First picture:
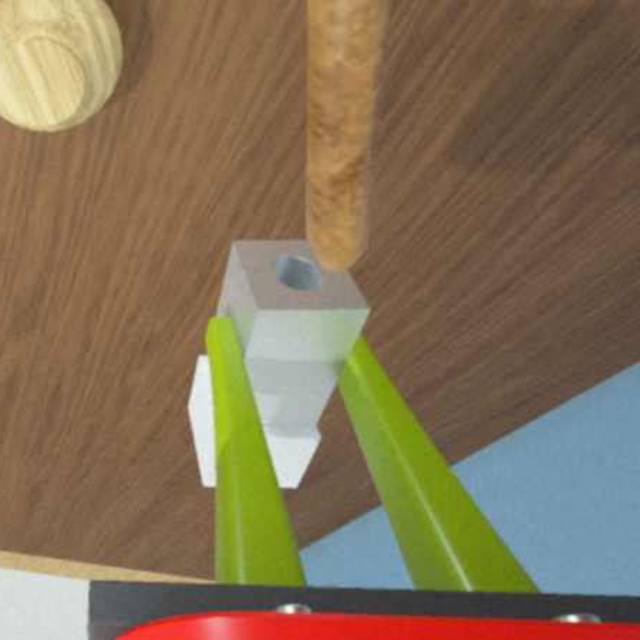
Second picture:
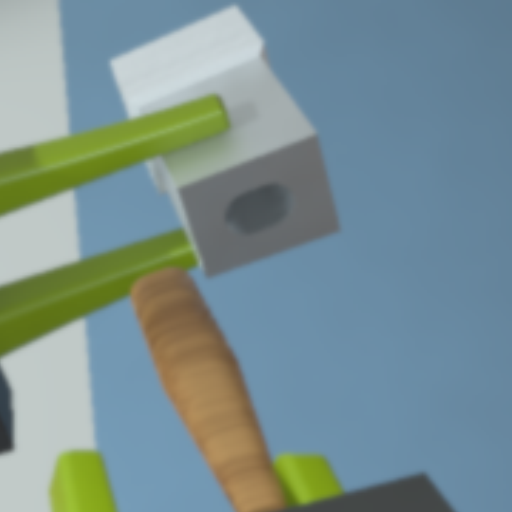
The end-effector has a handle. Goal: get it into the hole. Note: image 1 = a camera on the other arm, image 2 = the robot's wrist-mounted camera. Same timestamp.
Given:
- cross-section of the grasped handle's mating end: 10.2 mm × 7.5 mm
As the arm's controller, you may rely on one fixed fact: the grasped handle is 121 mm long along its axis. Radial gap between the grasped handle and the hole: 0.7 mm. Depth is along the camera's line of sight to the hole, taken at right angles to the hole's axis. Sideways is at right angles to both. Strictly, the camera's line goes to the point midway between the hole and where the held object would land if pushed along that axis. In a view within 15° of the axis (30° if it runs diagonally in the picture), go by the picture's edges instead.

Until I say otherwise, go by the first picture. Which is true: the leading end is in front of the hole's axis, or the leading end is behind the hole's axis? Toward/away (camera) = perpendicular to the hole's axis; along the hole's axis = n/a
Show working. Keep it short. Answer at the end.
The first picture: leading end at [335, 259], hole at [296, 272]
The second picture: leading end at [159, 284], hole at [259, 209]
Let g be the gap along the axis, d the offset away from the first picture's camera, and s the offset to the right in the first picture
s ≈ 5.2 mm
In the first picture it looks 3.3 mm out along the axis: 0.82 g + 0.57 d - 0.01 s = 3.3
In the second picture it looks -18.7 mm across the axis (right is positive): 0.8 d - 0.6 s = -18.7
Solving: g = 17.6 mm, d = -19.5 mm
Answer: in front

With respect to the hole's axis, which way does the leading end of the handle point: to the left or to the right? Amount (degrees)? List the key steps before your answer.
Leading end at [335, 259]
30 mm back along its center line: [344, 63]
If it were straight, that would be at [414, 54]
The difference has a component of 63.8 px to the left
At about 9.23 px/mm, that's 63.8 / 9.23 = 6.9 mm
Its back end leans asin(6.9 / 30) = 13° that way, so its leading end points to the right
Answer: 13 degrees right
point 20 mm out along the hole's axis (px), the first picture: [326, 182]
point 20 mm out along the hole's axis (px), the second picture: [292, 267]
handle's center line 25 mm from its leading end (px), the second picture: [182, 335]
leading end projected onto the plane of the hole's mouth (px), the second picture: [139, 233]
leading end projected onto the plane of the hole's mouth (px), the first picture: [304, 340]
